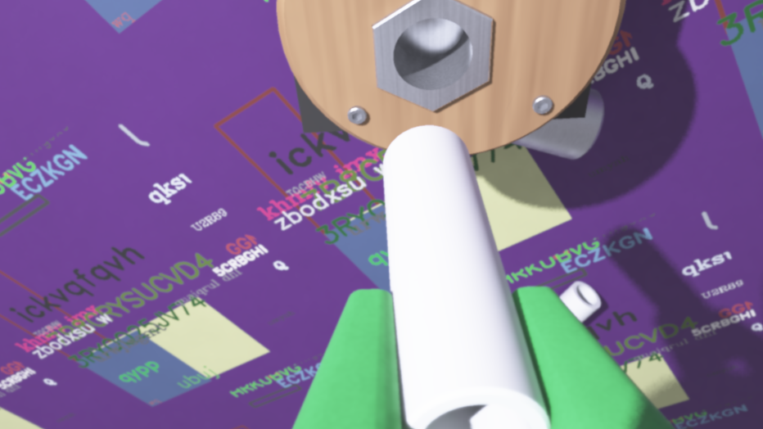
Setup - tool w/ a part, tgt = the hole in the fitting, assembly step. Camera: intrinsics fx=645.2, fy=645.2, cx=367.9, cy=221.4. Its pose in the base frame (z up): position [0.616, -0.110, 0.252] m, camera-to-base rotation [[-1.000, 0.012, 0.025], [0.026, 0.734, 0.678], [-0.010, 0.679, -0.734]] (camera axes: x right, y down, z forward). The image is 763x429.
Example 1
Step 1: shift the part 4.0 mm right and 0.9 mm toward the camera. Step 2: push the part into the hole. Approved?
No. Tilt the part's rear end 3 degrees left and 9 degrees away from the camera, pivoting on its tip. Then make that move, and slide it straight in.

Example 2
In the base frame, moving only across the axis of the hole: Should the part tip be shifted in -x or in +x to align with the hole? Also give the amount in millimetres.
-x, 3.9 mm

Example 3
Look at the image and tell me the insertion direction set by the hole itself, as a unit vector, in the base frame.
[0.00, 0.00, -1.00]

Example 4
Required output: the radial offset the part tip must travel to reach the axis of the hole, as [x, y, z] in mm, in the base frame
[-3.9, -1.4, 0.0]

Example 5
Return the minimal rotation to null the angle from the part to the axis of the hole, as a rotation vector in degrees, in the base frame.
[-9, 1, 0]

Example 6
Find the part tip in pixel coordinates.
x=426, y=165

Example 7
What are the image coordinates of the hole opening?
x=432, y=55

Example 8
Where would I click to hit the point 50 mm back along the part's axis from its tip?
x=457, y=338

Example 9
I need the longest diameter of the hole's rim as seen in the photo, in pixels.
80 px

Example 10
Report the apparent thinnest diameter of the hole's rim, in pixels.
71 px

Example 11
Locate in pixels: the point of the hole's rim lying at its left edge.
x=393, y=61

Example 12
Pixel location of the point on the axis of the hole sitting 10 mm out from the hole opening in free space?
x=435, y=75

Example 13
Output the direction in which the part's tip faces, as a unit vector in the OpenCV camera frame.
[-0.01, -0.56, 0.83]

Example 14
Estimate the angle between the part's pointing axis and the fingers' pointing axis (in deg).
0 degrees

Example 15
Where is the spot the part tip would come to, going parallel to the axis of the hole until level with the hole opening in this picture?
x=417, y=60
